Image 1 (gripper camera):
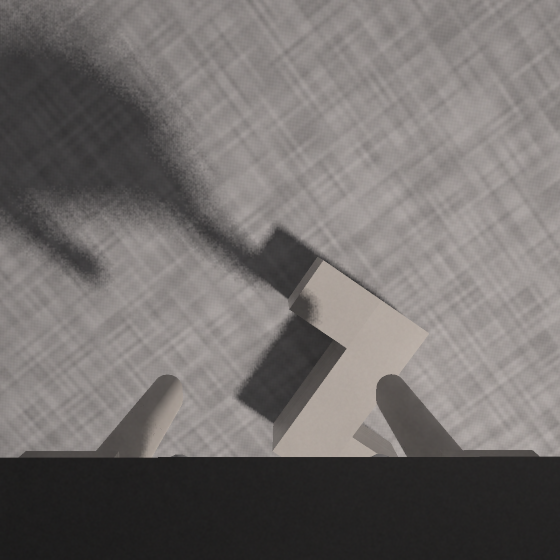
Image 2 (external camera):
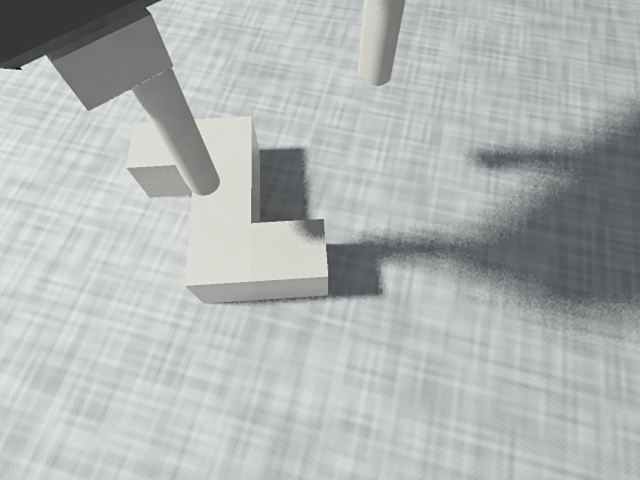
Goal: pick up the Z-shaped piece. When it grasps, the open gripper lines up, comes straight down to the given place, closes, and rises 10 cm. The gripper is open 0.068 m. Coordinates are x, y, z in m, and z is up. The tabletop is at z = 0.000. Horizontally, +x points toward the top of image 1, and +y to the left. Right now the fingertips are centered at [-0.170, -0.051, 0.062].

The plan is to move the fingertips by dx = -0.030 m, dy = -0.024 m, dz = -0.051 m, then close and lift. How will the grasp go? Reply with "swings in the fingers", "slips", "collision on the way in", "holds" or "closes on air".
holds
